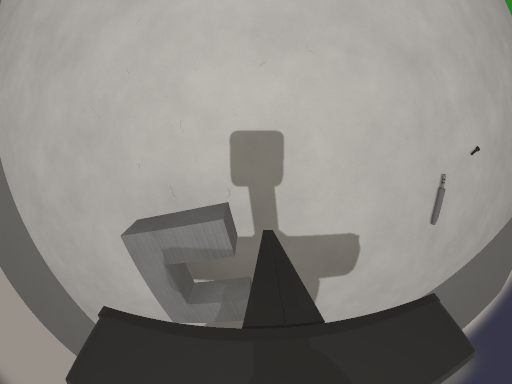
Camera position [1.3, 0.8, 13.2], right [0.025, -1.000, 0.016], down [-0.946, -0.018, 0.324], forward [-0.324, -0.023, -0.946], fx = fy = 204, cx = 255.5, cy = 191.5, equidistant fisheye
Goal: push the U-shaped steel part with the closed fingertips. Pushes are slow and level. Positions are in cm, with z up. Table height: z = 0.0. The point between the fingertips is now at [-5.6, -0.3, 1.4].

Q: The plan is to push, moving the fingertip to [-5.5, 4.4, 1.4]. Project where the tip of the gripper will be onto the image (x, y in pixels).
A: [197, 230]

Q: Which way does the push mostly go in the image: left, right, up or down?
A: left

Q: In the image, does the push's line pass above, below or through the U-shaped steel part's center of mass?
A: Above it

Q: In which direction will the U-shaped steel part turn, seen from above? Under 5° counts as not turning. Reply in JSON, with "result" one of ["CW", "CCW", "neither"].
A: {"result": "CCW"}

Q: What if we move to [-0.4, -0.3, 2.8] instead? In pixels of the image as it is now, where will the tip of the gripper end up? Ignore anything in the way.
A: [274, 159]
